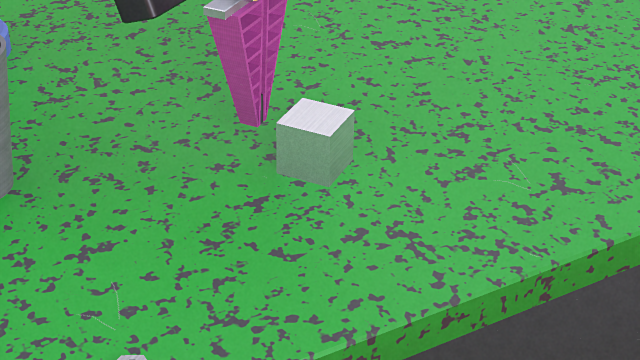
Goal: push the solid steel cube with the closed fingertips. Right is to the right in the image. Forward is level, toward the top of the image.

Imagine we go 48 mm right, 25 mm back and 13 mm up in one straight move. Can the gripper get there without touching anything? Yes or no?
No
